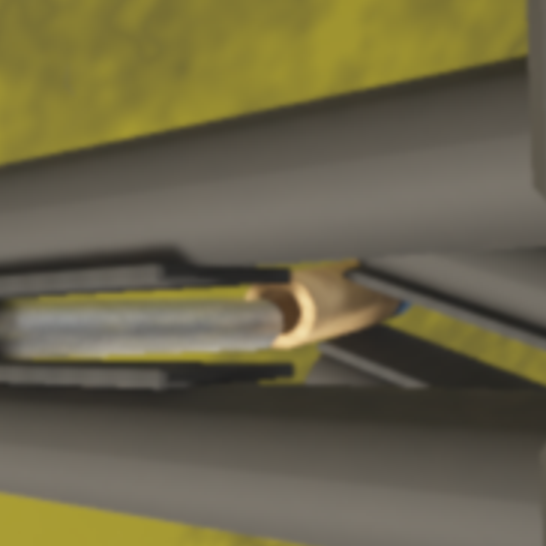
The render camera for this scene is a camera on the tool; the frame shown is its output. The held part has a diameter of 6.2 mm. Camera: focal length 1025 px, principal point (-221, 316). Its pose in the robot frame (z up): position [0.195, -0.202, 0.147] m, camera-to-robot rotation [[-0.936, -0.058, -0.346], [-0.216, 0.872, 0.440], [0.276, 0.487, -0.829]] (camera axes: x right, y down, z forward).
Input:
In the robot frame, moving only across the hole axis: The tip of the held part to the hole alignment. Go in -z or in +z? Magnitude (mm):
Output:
+z, 0.2 mm
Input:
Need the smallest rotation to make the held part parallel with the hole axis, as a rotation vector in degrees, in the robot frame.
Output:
[-2, -4, 6]
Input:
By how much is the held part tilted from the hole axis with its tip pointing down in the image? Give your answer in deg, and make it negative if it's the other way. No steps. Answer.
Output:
7
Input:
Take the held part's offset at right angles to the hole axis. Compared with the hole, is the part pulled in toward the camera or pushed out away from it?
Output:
Pushed out
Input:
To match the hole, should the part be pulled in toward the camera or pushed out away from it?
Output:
Pulled in
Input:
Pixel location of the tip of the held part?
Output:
(259, 323)
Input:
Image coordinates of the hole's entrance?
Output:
(278, 311)
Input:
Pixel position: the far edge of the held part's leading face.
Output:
(237, 328)
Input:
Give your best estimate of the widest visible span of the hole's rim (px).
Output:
51 px
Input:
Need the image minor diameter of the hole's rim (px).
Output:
47 px
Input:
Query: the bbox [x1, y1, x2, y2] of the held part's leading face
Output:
[237, 299, 282, 348]
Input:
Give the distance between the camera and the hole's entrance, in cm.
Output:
14.3 cm
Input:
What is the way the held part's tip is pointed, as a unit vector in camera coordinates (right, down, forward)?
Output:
[0.85, -0.01, 0.53]
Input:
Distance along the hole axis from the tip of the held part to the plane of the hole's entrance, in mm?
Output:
2.8 mm
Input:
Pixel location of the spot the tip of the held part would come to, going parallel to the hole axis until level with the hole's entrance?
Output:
(272, 320)
